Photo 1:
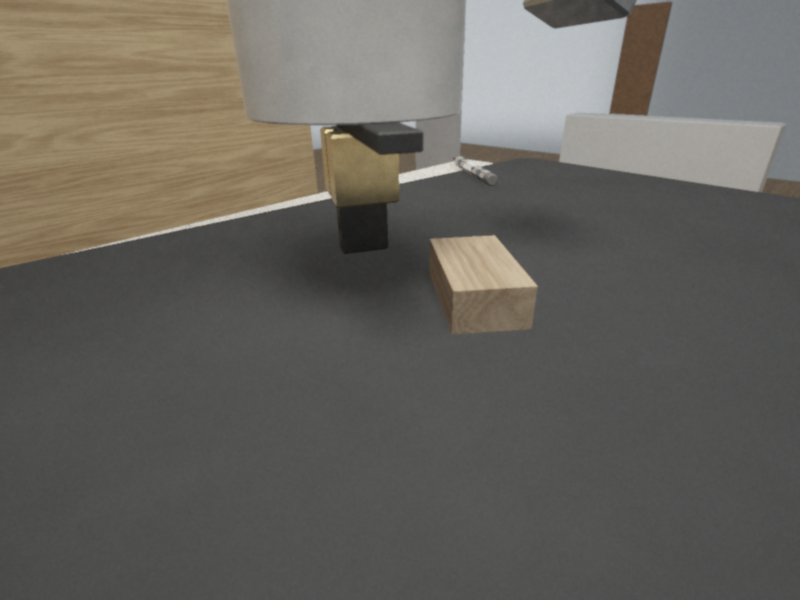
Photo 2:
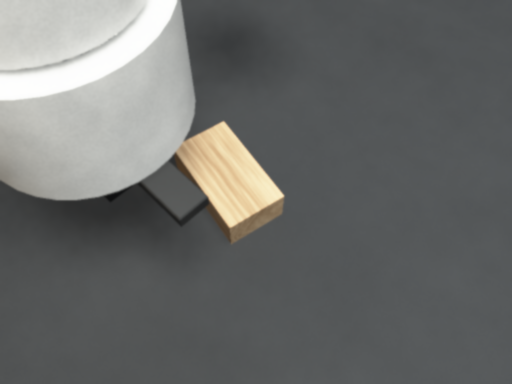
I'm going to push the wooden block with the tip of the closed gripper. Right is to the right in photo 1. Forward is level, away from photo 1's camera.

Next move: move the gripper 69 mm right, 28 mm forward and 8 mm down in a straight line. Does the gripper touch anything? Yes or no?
Yes
